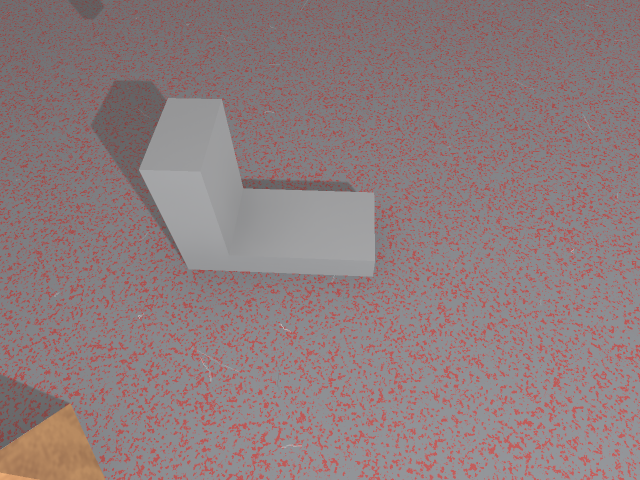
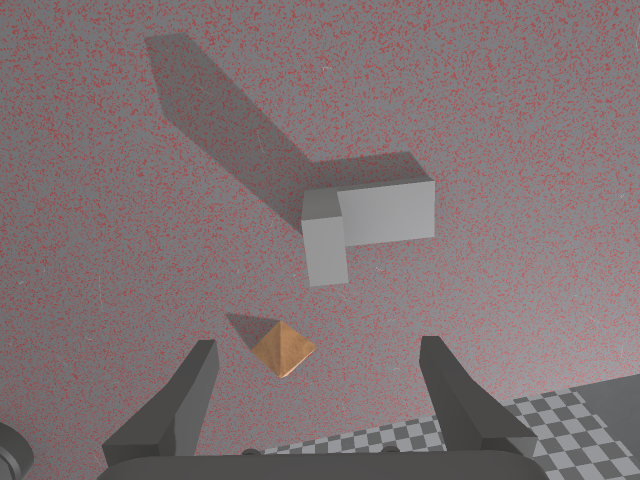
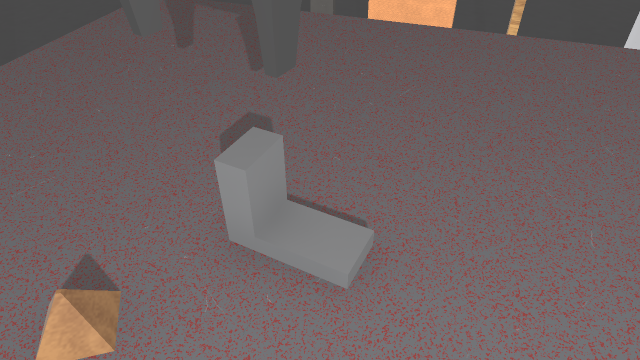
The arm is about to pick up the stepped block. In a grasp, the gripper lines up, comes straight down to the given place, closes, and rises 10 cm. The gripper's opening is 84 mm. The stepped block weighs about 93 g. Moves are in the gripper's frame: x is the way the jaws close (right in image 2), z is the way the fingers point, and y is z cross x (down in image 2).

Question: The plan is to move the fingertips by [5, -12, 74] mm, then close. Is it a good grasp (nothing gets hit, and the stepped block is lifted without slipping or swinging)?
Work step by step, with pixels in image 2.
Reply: Open fingertips: [255, 254] and [397, 252]
Their height above the table: 62 mm
Way in: clear.
The fingers overlap it by 7 mm from their tips.
Width at the pads: 23 mm
Once gripped, the pads press on it head-on.
Weight: about 93 g
Center of mass: [348, 223], 17 mm horizontally from the middle of where it's gripped
The pads can hold that.
Answer: Yes.

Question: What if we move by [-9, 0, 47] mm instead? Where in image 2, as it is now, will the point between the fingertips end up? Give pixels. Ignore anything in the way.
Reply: [301, 294]

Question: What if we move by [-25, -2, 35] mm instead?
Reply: [269, 304]
